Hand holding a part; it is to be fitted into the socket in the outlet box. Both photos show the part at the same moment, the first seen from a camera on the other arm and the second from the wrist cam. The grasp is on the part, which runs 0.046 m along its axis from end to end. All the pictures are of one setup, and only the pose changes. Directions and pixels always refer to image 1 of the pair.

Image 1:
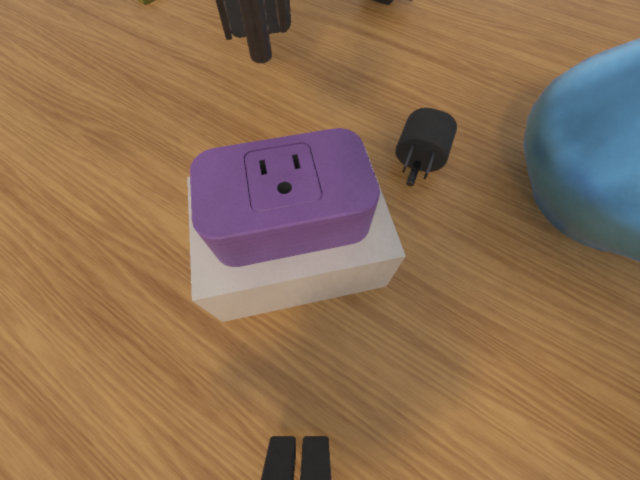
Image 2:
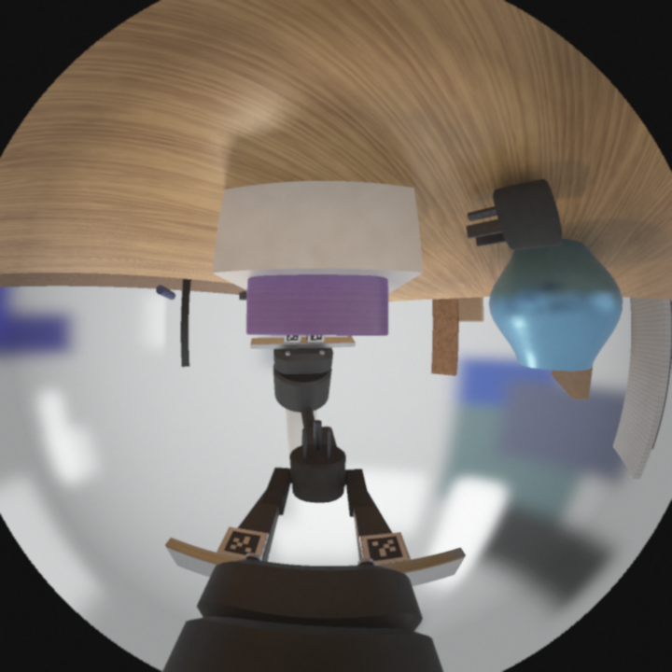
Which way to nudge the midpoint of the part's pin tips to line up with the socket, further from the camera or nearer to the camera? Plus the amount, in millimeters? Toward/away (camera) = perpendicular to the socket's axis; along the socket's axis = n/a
0.0 mm

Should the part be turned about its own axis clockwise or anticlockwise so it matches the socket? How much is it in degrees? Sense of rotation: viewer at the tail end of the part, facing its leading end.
0°

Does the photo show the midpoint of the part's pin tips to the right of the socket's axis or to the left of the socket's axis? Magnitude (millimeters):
0.0 mm

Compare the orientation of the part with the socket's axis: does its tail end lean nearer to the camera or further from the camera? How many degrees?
0°

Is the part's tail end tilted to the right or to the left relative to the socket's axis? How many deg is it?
0°

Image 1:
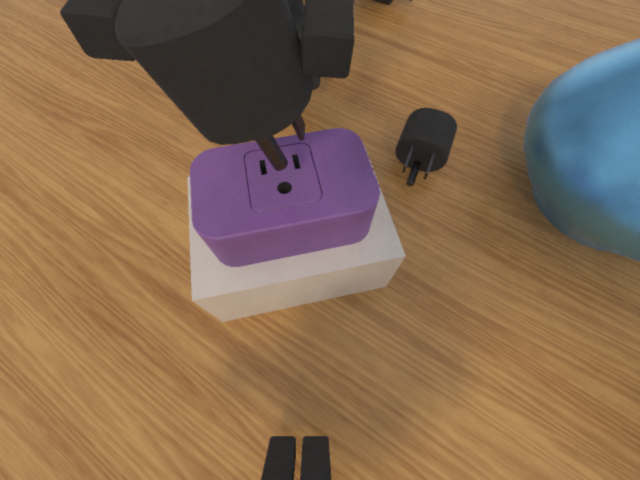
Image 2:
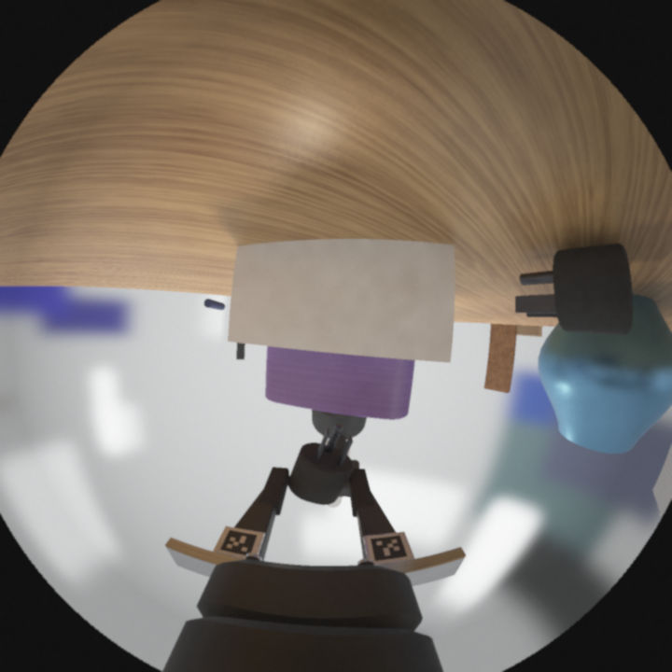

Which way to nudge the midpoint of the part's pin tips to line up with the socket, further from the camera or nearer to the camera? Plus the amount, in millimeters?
Further, 5.1 mm

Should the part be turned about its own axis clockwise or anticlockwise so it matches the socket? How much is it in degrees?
Anticlockwise, 14°

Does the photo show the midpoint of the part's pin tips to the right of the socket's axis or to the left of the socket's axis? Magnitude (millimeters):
Right, 1.7 mm

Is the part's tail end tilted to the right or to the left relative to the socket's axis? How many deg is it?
Left, 16°

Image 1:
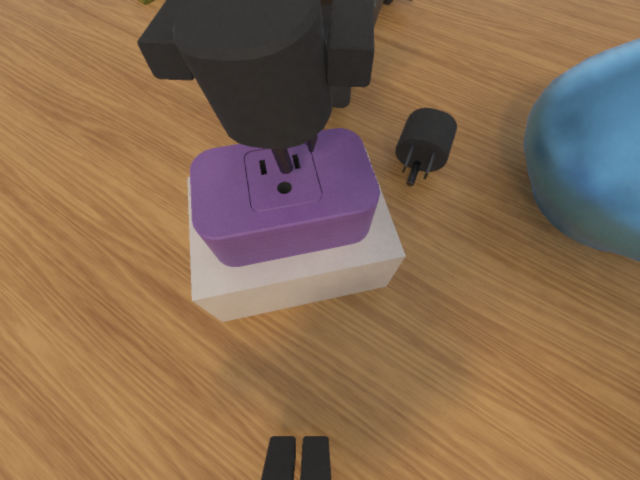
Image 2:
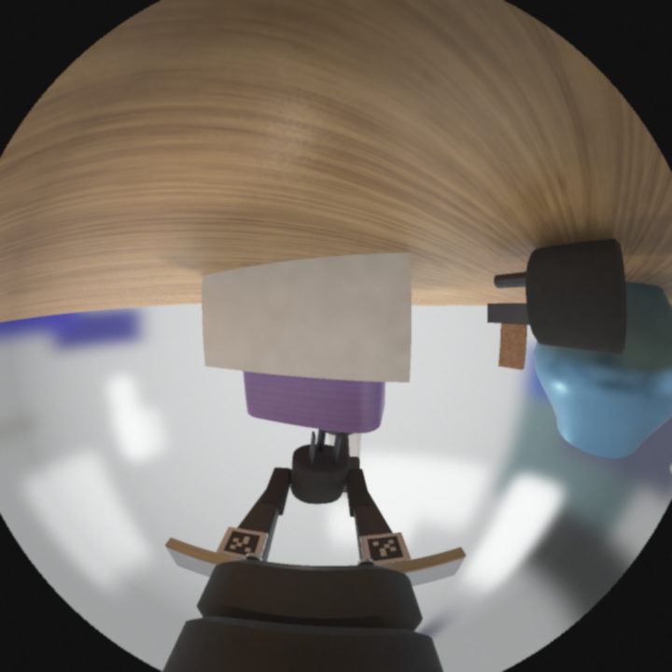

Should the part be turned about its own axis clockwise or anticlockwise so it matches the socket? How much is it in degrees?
Anticlockwise, 27°

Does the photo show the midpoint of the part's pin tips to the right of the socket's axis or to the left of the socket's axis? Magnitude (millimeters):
Right, 4.6 mm

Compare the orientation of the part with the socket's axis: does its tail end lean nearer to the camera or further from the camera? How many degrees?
0°

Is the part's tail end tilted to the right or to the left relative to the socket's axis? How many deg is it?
Left, 8°

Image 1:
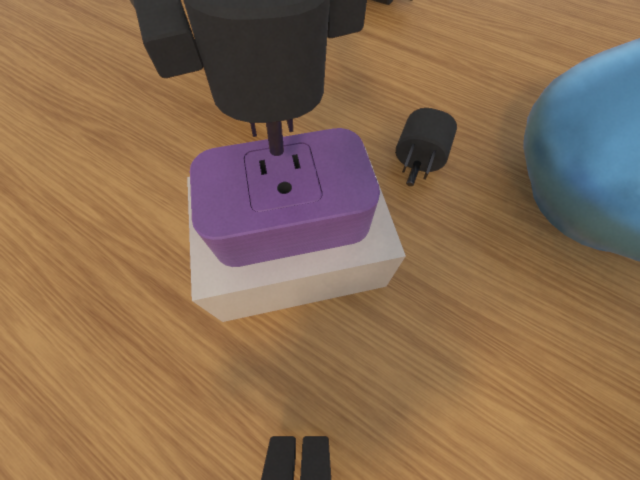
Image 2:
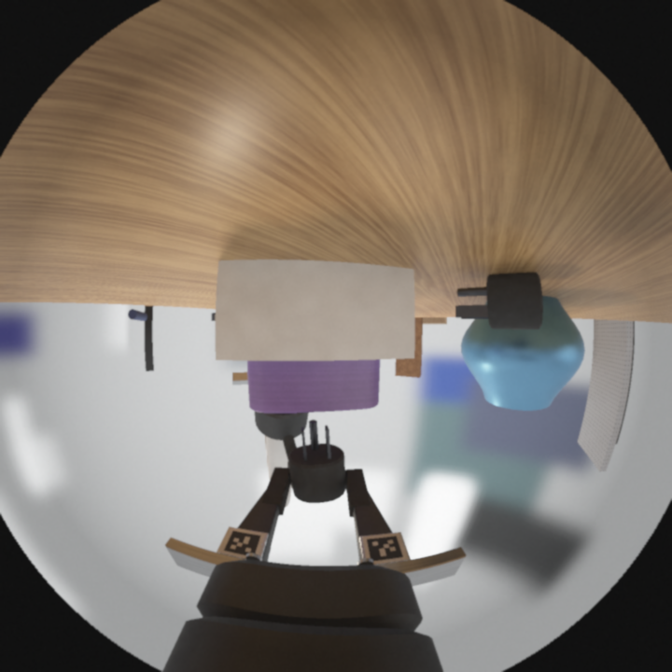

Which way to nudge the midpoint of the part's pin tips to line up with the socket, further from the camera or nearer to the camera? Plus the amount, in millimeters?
Nearer, 6.4 mm

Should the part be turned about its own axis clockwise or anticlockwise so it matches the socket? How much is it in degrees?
0°

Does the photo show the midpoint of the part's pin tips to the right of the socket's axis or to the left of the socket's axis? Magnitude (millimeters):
Left, 0.4 mm

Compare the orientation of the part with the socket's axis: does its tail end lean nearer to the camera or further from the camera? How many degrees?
Further, 1°

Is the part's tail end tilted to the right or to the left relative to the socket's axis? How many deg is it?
Right, 3°

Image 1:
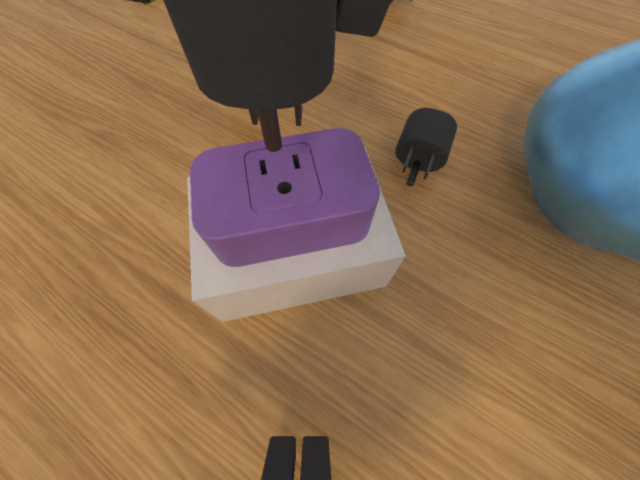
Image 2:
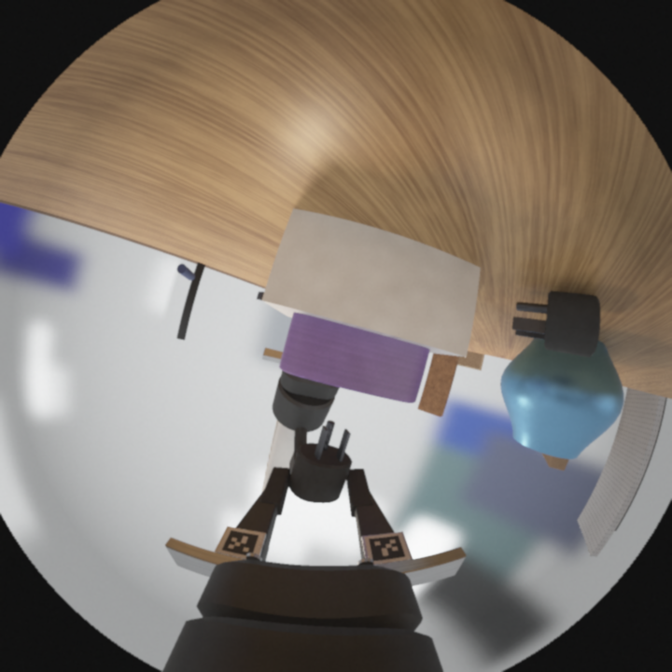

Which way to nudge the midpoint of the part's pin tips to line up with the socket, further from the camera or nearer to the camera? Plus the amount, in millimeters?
Further, 4.7 mm

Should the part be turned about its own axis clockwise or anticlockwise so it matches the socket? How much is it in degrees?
Anticlockwise, 15°

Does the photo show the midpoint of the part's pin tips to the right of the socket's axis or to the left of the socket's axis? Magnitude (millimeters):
Right, 0.6 mm

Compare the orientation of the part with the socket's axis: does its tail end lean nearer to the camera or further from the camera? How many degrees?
0°

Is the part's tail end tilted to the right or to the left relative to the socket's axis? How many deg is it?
0°
